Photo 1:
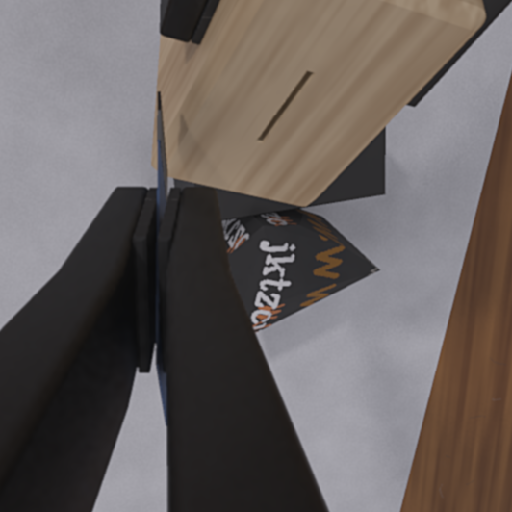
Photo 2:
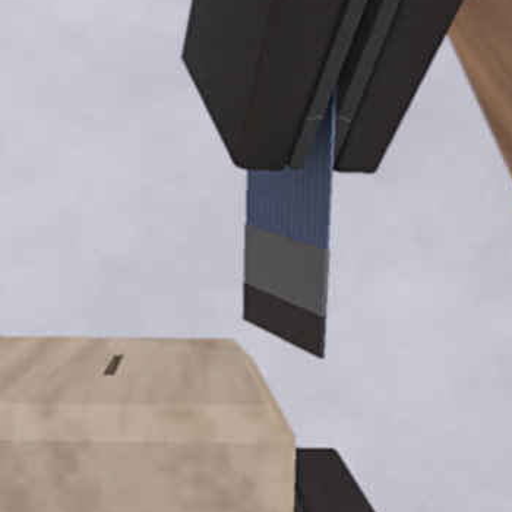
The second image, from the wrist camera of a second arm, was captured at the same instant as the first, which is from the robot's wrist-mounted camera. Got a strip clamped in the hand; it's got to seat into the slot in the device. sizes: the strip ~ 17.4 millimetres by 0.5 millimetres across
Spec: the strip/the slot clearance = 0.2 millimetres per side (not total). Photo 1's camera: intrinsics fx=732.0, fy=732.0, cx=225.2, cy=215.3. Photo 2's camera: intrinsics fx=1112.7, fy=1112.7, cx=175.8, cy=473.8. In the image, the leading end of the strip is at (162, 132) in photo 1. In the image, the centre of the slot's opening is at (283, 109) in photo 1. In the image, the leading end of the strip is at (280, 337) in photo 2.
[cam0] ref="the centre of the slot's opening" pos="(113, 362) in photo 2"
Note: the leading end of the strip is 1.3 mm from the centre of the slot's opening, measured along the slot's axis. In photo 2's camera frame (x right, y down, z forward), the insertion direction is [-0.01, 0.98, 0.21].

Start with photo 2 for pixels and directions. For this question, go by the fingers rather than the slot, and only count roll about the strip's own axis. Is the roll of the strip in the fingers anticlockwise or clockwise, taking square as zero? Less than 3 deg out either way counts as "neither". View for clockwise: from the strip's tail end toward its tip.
neither

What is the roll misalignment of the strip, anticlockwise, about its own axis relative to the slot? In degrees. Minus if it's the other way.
21

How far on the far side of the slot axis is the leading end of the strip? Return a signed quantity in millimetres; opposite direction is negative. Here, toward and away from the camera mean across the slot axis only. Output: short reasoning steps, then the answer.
Photo 2: tip at (280, 337), slot at (113, 362)
Photo 1: tip at (162, 132), slot at (283, 109)
Let g be the gap along the axis, d the offset away from photo 2's camera, and s the offset to the right in photo 2
s ≈ 15.7 mm
In photo 2 it looks 2.5 mm out along the axis: 0.99 g + 0.11 d - 0.01 s = 2.5
In photo 1 it looks -19.1 mm across the axis (right is positive): -0.47 d - 0.88 s = -19.1
Solving: g = 1.4 mm, d = 11.2 mm
=> 11.2

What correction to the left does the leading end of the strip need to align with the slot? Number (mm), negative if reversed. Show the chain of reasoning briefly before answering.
Tip at (280, 337), slot at (113, 362)
Gap along the axis ≈ 1.3 mm
Pushed straight in, it lands at (280, 351)
Its miss has a component of 166.6 px to the right
Scale that way ≈ 10.59 px/mm
Offset = 166.6 / 10.59 = 15.7 mm
=> 15.7

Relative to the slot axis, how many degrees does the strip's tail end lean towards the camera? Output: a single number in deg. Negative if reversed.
8
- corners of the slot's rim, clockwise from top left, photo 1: (307, 72), (313, 74), (262, 142), (257, 141)
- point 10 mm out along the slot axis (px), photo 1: (285, 163)
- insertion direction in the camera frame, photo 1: [0.01, -0.86, 0.51]
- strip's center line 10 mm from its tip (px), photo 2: (284, 235)
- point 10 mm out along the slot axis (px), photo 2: (112, 248)
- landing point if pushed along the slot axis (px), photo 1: (163, 126)

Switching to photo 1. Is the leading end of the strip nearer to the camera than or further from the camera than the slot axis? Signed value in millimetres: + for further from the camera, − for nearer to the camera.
4.5
